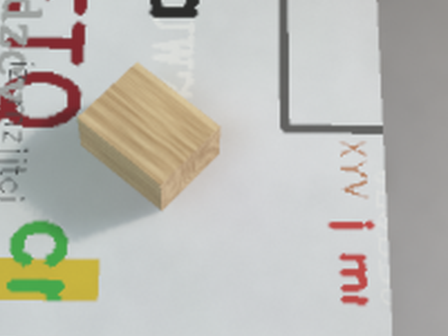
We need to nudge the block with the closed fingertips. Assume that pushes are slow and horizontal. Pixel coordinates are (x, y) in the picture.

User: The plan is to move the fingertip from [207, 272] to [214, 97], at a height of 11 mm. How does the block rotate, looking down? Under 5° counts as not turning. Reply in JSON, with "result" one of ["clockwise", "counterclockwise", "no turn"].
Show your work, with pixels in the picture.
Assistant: In the picture, it goes mostly up.
The center of mass is at [149, 135].
The push's line passes right of the center of mass.
Pushing up, right of the center of mass, turns it counterclockwise.
Answer: {"result": "counterclockwise"}
